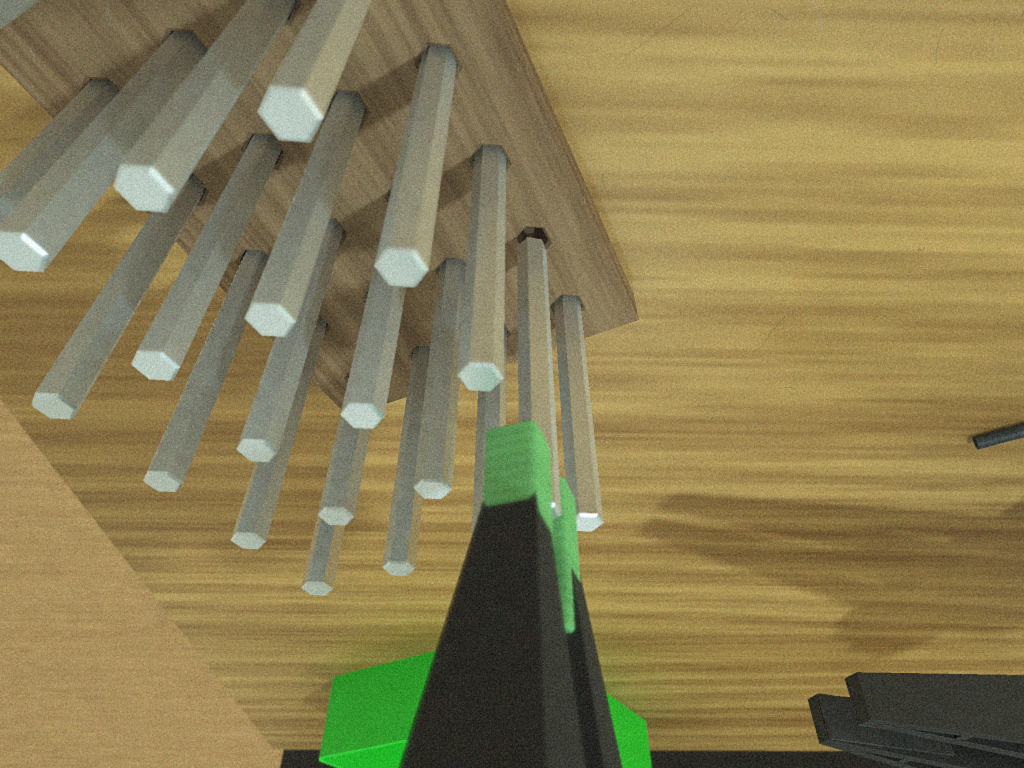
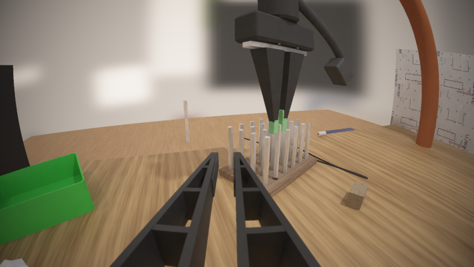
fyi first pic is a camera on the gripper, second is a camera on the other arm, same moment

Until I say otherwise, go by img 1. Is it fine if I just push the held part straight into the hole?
No. Twist the held part 6° counterclockwise, as seen from its back end. Then slide it straight in.
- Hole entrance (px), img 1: (532, 241)
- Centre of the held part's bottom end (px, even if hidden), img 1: (531, 247)
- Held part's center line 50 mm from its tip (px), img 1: (537, 409)
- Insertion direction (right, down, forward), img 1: [0.00, -0.73, 0.69]
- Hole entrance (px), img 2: (275, 178)
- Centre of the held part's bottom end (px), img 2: (275, 176)
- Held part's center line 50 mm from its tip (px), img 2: (277, 141)
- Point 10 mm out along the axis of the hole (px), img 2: (275, 171)
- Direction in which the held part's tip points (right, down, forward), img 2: [0.01, 0.96, 0.29]
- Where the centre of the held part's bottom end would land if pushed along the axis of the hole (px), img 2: (275, 178)
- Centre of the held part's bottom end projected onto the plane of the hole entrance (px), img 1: (531, 241)
